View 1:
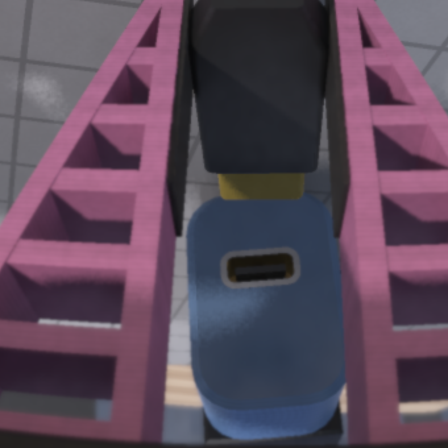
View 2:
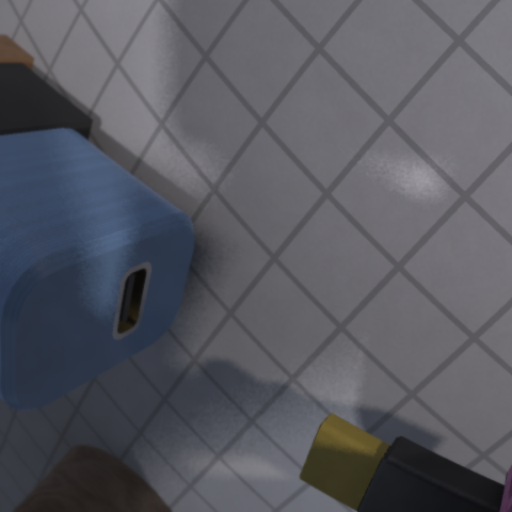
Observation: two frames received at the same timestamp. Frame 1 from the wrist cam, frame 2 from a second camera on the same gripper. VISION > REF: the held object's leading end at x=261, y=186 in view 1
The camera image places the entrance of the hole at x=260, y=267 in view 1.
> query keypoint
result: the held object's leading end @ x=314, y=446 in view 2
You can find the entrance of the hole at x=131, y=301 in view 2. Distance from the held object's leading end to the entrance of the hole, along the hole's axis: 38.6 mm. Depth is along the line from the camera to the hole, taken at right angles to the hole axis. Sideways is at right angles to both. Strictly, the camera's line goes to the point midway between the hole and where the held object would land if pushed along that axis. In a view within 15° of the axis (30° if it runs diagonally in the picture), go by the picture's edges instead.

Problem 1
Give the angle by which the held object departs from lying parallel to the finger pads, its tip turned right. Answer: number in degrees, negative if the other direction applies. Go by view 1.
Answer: +1
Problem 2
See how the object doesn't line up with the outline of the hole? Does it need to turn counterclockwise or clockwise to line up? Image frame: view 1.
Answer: counterclockwise
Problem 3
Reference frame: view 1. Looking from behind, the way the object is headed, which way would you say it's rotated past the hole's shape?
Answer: Clockwise.
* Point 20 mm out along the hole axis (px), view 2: x=222, y=369
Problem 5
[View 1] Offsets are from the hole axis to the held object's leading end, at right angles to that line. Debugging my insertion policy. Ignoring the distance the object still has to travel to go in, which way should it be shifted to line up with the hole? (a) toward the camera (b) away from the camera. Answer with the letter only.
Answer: b
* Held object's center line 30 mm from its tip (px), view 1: x=259, y=60
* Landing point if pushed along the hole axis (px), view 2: x=118, y=308
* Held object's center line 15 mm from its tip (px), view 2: x=406, y=496
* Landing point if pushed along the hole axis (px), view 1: x=263, y=282
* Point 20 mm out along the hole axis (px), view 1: x=259, y=222
